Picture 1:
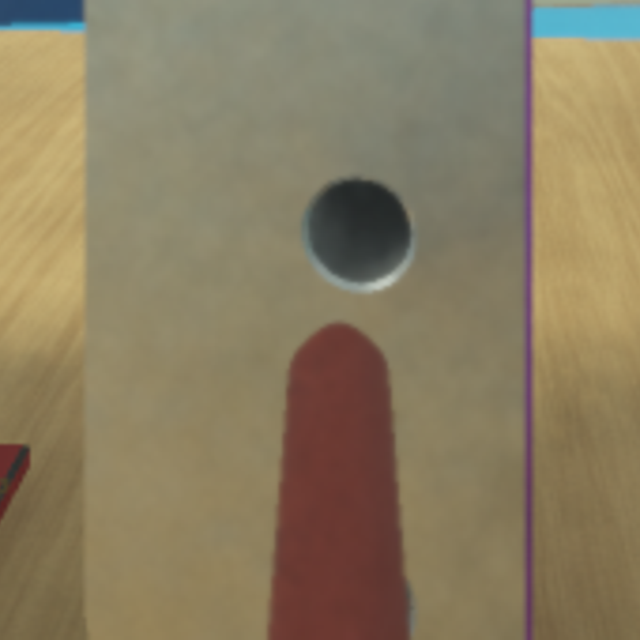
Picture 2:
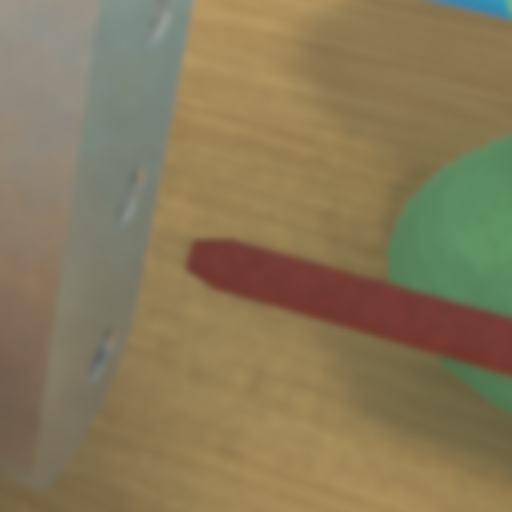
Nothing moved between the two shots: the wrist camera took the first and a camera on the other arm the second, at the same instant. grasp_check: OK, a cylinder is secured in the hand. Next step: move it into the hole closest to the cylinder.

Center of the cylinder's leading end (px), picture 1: (338, 351)
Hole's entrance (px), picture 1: (358, 233)
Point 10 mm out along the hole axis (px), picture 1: (337, 299)
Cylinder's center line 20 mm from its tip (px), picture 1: (338, 564)
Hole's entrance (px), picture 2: (129, 197)
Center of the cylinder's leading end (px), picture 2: (189, 254)
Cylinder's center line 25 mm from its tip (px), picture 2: (450, 329)
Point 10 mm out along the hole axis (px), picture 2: (224, 232)
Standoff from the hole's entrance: 7.1 mm
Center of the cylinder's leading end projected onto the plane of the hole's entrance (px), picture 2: (123, 229)
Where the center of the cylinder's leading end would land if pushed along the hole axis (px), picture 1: (354, 300)
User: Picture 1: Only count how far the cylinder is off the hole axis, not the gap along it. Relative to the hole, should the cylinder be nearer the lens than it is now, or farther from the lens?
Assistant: Nearer
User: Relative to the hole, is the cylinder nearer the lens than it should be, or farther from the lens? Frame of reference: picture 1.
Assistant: Farther
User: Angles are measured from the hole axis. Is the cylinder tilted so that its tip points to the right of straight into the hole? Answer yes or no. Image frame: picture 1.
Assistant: no
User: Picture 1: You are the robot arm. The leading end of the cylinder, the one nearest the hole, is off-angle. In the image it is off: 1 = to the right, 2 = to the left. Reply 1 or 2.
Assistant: 2
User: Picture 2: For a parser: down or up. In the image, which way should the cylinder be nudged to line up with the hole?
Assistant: up
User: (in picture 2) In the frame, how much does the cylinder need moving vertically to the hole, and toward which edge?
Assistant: 3.3 mm, toward the top edge
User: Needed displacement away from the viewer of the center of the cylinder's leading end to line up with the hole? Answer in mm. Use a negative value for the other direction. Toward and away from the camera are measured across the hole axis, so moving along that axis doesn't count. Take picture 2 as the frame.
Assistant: -2.5
